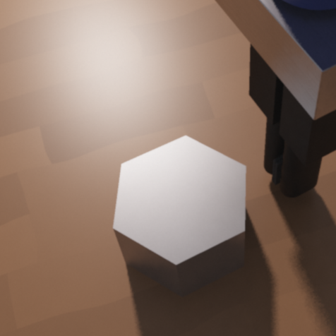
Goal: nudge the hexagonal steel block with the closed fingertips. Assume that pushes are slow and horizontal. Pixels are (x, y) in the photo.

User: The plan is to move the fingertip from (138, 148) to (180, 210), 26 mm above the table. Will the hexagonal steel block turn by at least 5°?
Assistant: No.
